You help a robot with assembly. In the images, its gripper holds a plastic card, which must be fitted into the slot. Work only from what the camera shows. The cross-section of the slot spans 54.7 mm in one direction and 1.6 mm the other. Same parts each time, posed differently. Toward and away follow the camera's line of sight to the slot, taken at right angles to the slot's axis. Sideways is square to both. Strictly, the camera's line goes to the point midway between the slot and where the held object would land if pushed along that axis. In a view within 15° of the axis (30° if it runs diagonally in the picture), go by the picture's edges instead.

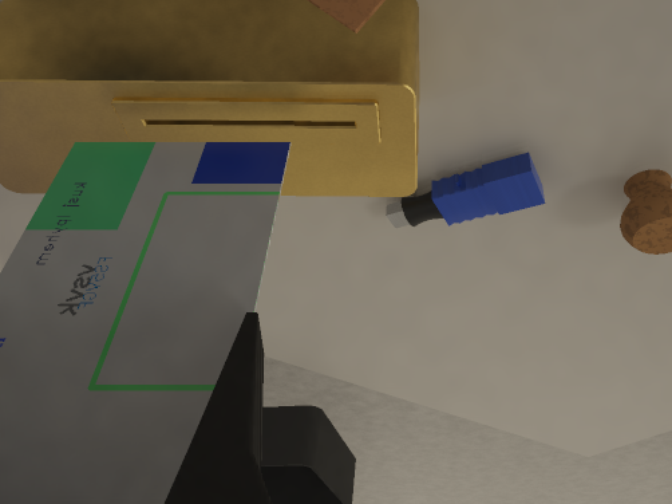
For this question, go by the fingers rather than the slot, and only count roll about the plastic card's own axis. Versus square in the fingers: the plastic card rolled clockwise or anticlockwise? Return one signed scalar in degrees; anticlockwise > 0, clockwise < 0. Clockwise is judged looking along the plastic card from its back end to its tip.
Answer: 0
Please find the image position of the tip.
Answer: (183, 142)
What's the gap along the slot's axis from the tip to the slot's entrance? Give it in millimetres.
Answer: 7.3 mm

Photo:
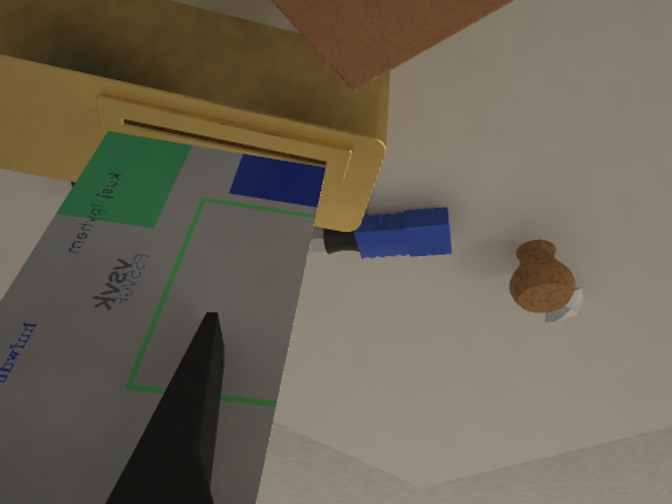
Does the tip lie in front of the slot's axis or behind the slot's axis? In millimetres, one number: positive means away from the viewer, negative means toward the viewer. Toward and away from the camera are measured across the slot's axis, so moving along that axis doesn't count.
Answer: -8.3
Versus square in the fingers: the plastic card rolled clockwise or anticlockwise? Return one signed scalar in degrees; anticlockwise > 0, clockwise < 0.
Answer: -12
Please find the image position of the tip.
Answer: (219, 150)
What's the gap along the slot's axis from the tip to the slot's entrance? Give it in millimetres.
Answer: 11.4 mm

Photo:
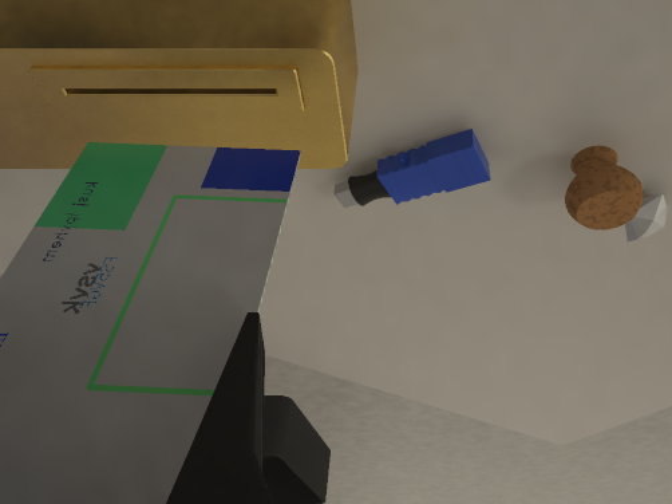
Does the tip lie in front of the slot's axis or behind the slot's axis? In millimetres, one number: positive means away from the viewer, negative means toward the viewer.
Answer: 1.7
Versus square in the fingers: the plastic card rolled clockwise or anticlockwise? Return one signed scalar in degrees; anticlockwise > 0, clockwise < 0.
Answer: -1
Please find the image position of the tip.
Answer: (195, 147)
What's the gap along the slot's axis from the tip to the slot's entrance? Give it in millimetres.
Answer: 13.2 mm

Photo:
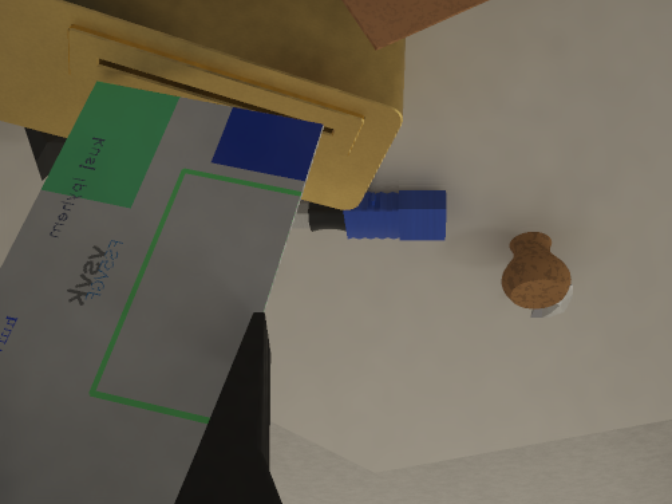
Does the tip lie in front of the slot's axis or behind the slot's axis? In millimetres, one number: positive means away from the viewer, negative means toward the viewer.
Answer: -3.7
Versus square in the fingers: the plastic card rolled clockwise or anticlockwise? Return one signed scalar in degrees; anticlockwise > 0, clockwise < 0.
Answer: 0
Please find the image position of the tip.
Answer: (209, 102)
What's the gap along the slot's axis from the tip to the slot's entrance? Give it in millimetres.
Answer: 6.5 mm

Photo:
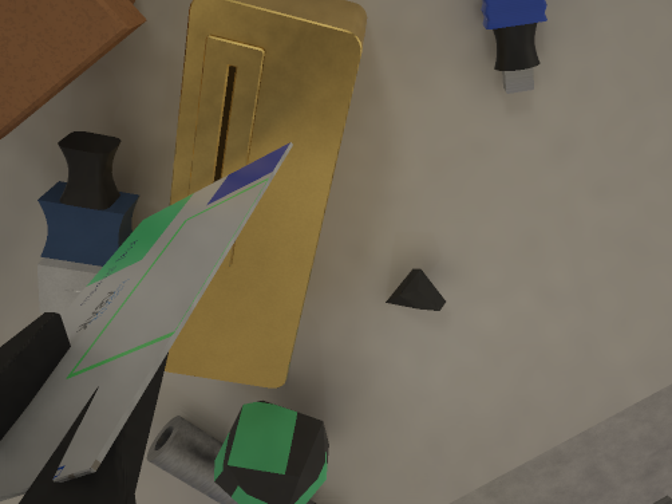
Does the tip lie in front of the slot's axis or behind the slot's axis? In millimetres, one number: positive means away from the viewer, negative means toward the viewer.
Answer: 3.3
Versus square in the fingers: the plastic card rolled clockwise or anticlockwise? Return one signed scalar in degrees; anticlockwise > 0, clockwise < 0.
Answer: 31
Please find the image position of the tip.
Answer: (213, 184)
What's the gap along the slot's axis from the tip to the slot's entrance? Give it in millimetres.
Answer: 5.5 mm

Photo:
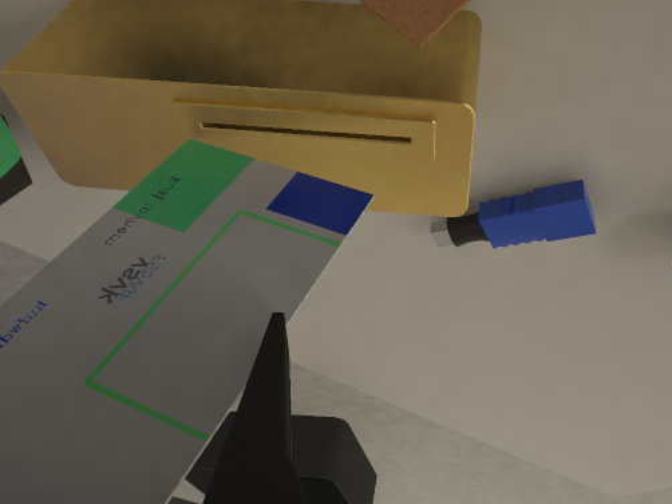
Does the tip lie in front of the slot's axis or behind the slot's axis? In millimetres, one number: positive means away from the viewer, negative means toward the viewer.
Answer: 5.7
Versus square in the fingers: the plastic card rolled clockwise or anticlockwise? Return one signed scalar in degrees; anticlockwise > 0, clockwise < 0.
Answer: -1
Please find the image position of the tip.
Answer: (278, 166)
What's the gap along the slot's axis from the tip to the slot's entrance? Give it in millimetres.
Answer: 8.6 mm

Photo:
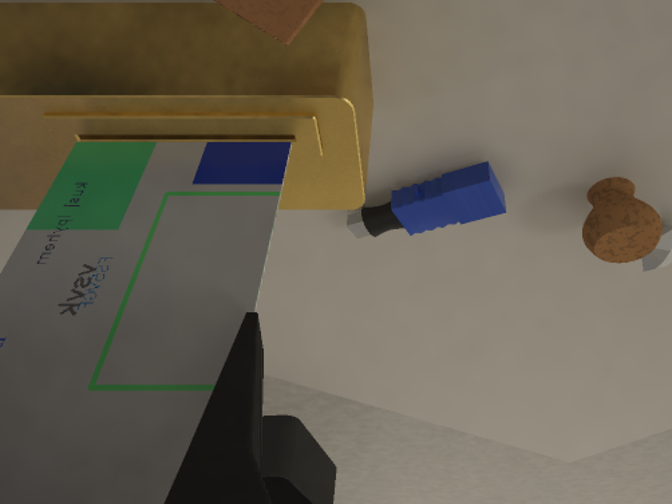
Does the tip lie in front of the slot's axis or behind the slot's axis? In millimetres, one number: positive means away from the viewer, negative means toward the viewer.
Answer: 0.0
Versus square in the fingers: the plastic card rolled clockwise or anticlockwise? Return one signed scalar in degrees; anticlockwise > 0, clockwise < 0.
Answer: 0
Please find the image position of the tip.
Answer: (184, 143)
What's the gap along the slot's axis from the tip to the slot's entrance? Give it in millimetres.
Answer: 1.6 mm

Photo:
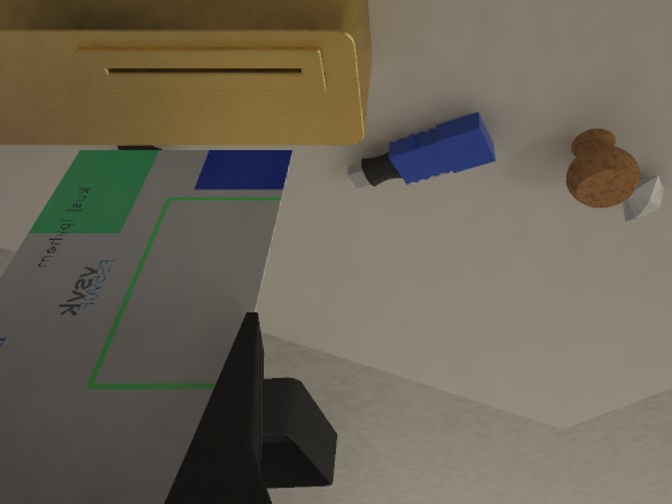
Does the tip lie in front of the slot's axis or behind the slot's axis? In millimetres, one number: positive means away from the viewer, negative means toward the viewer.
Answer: 2.1
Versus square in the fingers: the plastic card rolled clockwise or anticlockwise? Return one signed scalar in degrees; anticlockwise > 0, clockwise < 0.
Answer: 0
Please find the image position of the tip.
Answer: (187, 150)
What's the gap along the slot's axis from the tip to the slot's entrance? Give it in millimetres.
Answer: 28.2 mm
